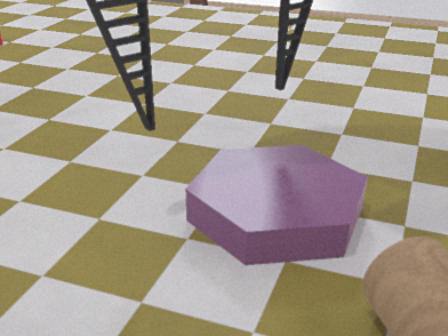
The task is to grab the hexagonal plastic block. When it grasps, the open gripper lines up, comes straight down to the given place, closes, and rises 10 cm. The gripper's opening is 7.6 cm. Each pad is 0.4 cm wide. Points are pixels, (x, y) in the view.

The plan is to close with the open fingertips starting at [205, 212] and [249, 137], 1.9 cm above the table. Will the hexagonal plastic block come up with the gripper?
No.
